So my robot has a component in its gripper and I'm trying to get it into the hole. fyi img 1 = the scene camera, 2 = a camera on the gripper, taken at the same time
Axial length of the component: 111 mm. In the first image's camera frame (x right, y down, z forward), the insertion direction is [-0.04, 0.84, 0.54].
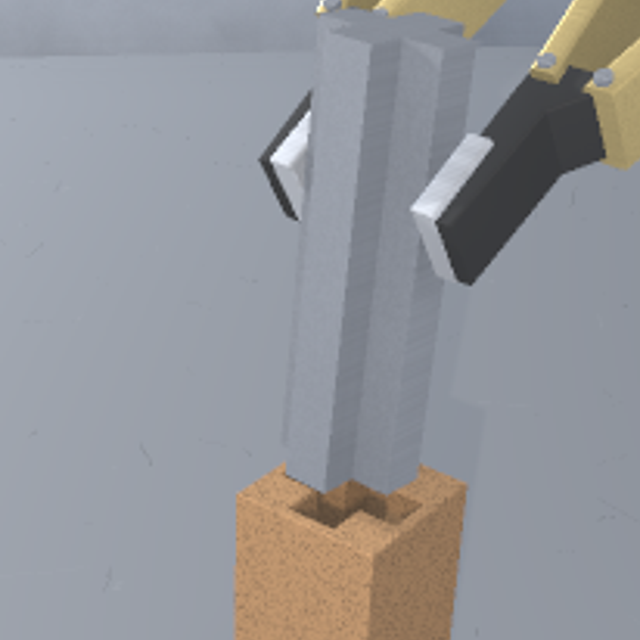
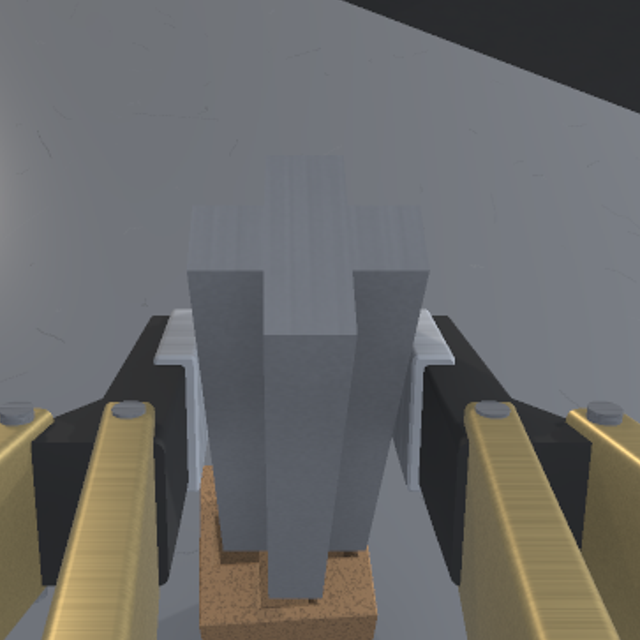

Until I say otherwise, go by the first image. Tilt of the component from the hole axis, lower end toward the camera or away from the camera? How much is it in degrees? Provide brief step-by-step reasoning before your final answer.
Lower end at (348, 461)
50 mm back along its center line: (368, 280)
If it were straight, that would be at (359, 286)
The difference has a component of 6.9 px away from the camera
At about 1.85 px/mm, that's 6.9 / 1.85 = 3.7 mm
Its top leans asin(3.7 / 50) = 4° that way, so its lower end points toward the camera
Final answer: toward, 4°

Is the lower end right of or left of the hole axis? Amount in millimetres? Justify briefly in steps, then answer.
Lower end at (348, 461), hole at (353, 487)
Gap along the axis ≈ 6.4 mm
Pushed straight in, it lands at (346, 482)
Its miss has a component of 6.9 px left
Scale that way ≈ 3.88 px/mm
Offset = 6.9 / 3.88 = 1.8 mm
Final answer: left, 1.8 mm

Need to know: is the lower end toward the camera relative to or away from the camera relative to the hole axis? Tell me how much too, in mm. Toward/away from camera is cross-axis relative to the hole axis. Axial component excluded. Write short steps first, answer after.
The first image: lower end at (348, 461), hole at (353, 487)
The second image: lower end at (294, 525), hole at (283, 534)
Let g be the gap along the axis, d the offset away from the first image's camera, and s the offset to the right in the first image
s ≈ -1.8 mm
In the first image it looks 6.6 mm out along the axis: 0.83 g + 0.55 d = 6.6
In the second image it looks 2.1 mm out along the axis: 0.44 g - 0.72 d - 0.54 s = 2.1
Solving: g = 6.4 mm, d = 2.3 mm
Final answer: away, 2.3 mm

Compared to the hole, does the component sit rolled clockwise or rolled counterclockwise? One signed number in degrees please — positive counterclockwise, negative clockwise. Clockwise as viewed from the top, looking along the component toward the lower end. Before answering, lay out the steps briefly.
Across its lower end, its midline runs from (296, 437) to (401, 487)
Matched to the hole, that would run from (294, 438) to (404, 485)
So it's rolled about 3° clockwise
Final answer: -3

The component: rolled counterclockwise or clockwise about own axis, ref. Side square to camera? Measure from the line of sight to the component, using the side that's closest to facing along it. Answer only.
clockwise

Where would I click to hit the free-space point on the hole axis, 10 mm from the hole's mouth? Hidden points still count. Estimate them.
(355, 455)

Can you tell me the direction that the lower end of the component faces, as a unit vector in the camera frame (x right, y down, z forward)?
[-0.09, 0.87, 0.48]

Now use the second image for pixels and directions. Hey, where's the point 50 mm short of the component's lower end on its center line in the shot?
(298, 431)

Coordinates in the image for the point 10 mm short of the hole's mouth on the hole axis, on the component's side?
(282, 516)

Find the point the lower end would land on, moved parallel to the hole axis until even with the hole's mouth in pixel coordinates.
(294, 537)
